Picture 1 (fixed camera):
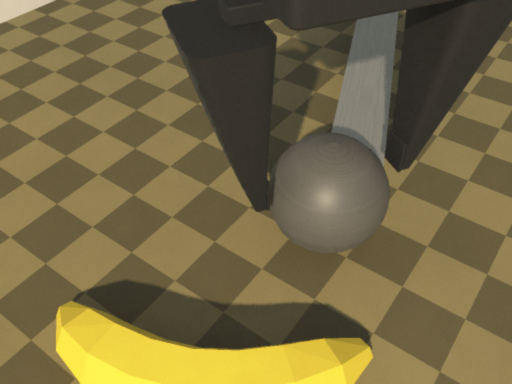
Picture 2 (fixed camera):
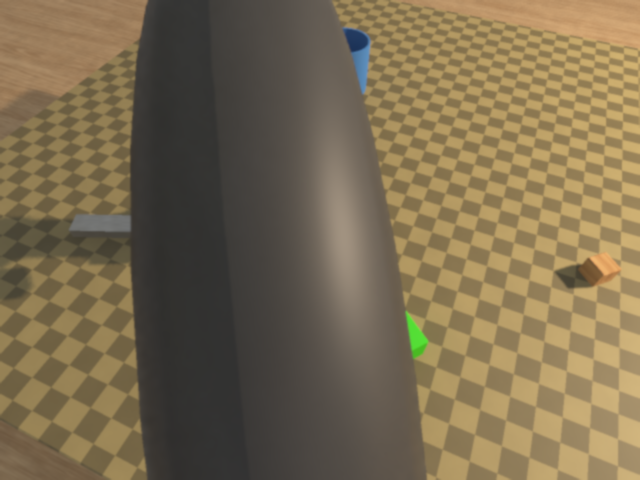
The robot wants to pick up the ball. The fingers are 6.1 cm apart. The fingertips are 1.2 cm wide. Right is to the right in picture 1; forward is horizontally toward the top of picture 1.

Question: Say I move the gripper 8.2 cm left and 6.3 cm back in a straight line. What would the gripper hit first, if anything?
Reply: The ball
